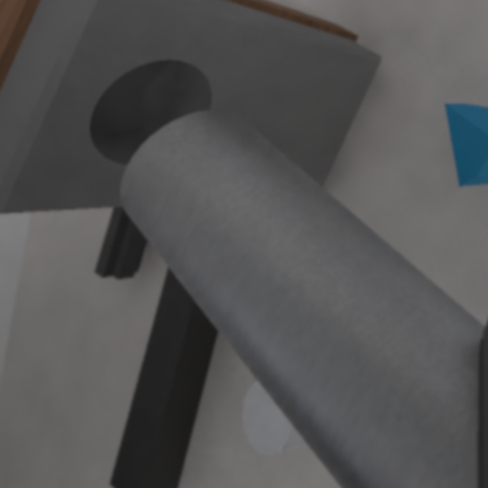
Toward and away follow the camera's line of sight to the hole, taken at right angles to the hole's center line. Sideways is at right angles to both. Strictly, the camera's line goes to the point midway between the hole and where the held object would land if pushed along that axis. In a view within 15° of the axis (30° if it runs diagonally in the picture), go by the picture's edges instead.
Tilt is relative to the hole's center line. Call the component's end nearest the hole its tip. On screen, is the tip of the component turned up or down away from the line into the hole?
up
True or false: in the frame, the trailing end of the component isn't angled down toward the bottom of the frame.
False
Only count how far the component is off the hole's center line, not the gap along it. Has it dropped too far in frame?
Yes
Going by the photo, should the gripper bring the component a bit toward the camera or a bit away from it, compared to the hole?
A bit away from the camera, 3.4 mm.
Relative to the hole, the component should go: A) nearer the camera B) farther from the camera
B
